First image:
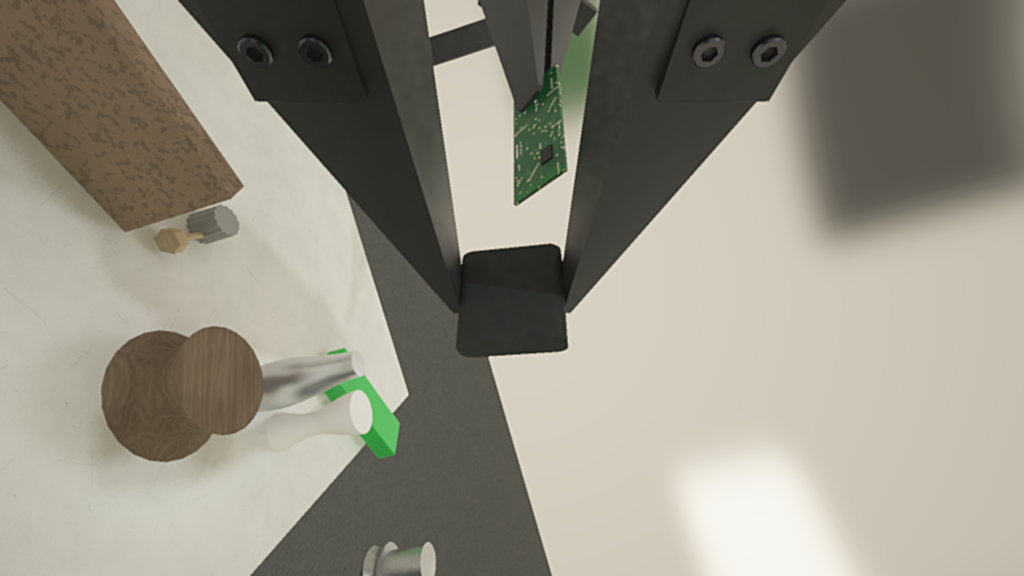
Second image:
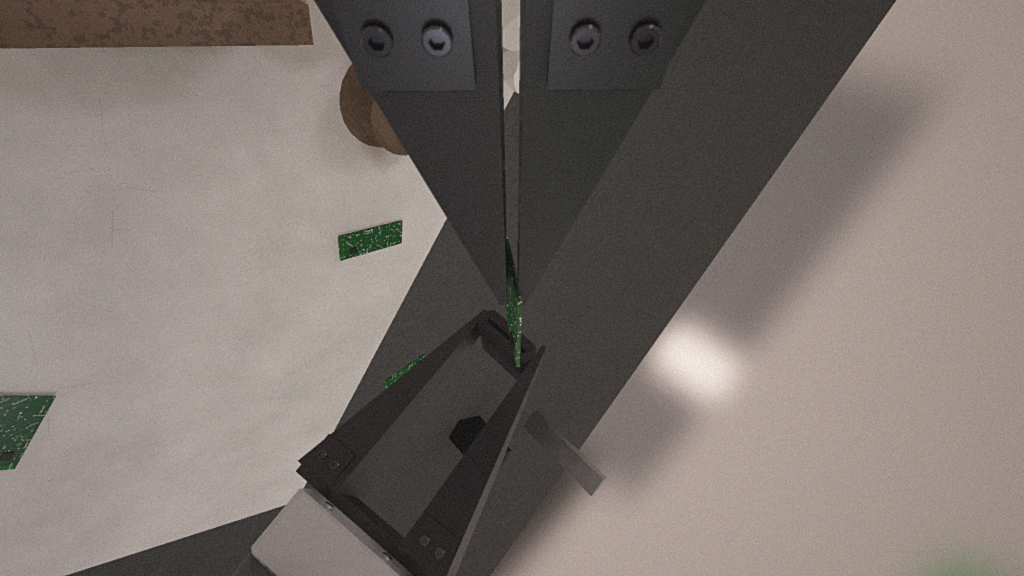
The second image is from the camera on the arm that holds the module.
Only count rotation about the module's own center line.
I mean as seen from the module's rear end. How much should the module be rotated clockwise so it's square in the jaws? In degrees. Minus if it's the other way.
10
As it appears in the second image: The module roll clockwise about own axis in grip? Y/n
No
